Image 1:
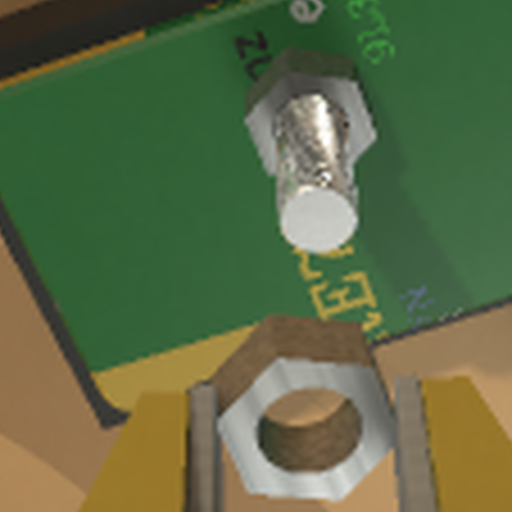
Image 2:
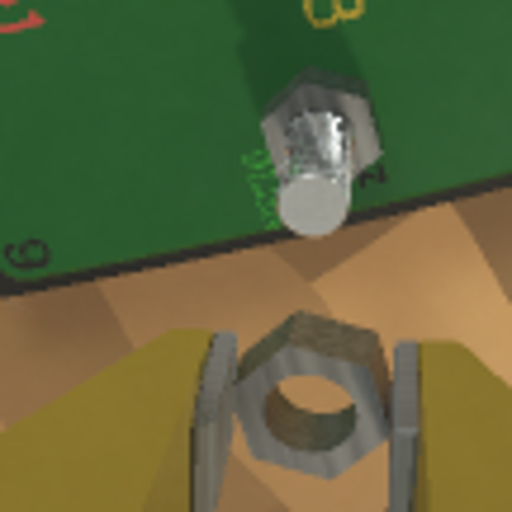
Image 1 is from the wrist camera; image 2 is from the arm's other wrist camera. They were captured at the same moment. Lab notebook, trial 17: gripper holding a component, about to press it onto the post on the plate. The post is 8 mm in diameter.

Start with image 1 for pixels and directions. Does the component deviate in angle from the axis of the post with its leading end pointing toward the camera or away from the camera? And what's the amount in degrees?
Away, 2 degrees

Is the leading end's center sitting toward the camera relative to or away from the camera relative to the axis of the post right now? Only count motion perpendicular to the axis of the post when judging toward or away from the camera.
Toward

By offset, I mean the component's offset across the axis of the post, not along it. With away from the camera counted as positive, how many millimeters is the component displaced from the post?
-3 mm
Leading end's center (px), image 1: (300, 383)
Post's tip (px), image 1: (318, 220)
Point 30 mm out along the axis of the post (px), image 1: (331, 400)
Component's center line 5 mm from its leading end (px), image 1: (307, 418)
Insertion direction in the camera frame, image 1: [-0.02, -0.45, 0.89]
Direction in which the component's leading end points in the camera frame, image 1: [-0.10, -0.42, 0.90]
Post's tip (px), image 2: (312, 206)
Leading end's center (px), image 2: (320, 375)
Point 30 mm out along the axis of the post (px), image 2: (295, 334)
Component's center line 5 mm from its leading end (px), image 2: (312, 403)
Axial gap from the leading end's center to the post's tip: 32 mm
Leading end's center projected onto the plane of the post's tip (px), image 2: (334, 234)
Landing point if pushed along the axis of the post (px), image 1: (291, 192)

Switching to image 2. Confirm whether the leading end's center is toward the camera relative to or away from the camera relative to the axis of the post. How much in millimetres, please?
Away, 3 mm

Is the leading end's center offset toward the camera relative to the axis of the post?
No
